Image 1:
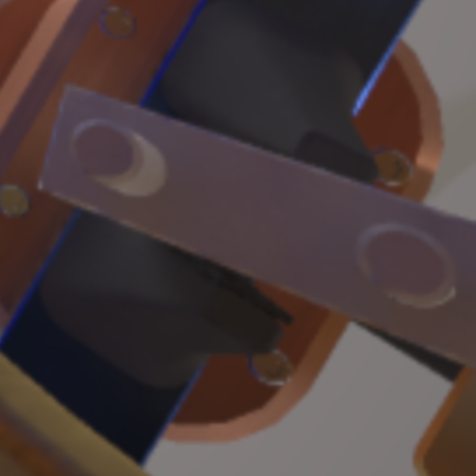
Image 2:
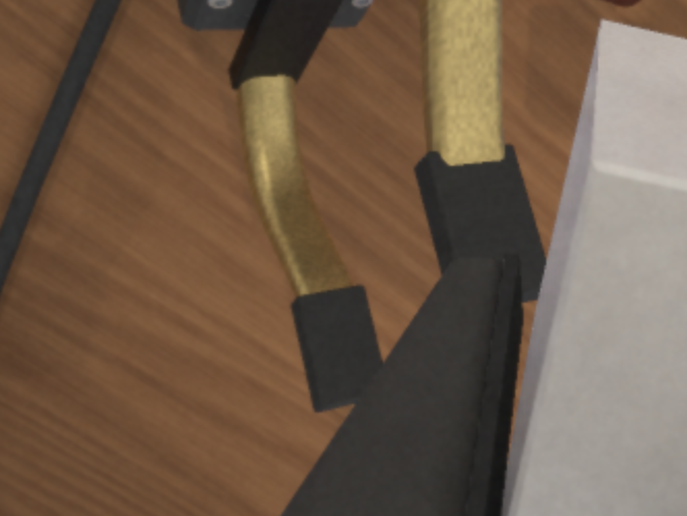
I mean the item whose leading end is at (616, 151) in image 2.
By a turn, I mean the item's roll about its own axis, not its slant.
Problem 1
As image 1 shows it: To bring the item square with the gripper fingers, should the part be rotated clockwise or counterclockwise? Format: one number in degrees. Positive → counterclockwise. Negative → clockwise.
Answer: -13
